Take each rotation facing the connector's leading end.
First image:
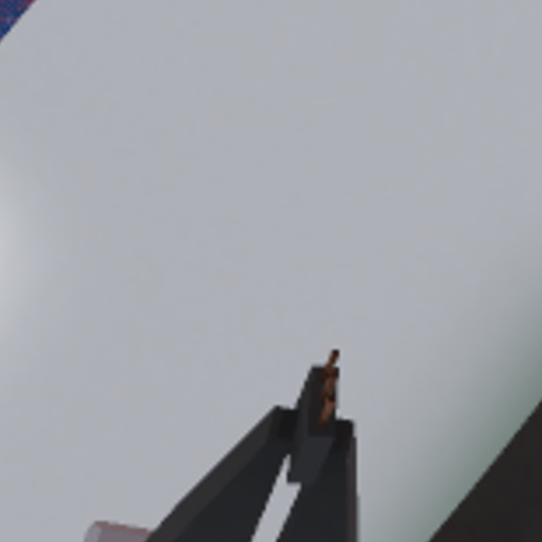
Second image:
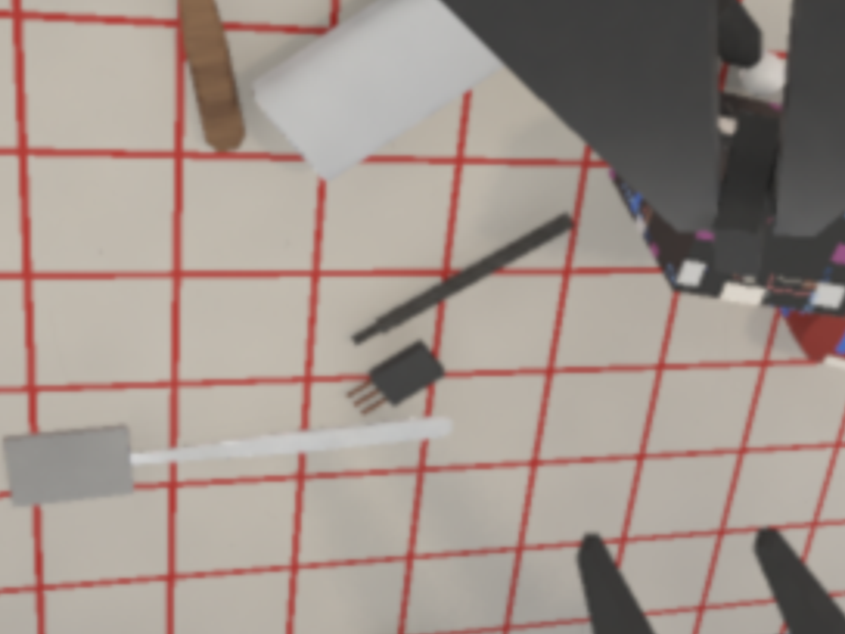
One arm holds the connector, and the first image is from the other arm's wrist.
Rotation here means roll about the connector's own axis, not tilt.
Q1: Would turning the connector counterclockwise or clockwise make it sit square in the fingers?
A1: Clockwise
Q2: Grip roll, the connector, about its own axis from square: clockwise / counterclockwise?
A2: Counterclockwise
